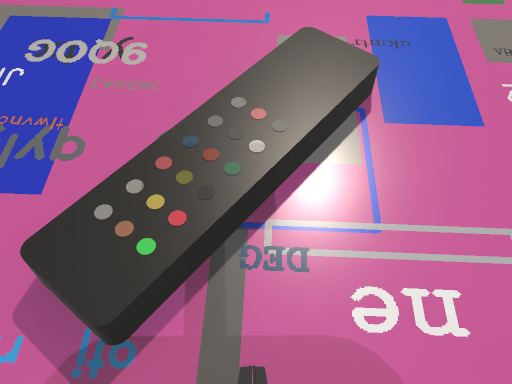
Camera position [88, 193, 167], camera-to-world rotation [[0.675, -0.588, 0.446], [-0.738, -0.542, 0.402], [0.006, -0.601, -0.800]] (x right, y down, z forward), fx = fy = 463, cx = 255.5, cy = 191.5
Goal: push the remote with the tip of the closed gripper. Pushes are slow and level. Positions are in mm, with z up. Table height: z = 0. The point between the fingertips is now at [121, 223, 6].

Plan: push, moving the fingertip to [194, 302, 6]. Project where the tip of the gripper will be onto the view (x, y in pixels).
[236, 138]

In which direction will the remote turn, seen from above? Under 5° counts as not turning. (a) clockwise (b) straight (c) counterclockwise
b
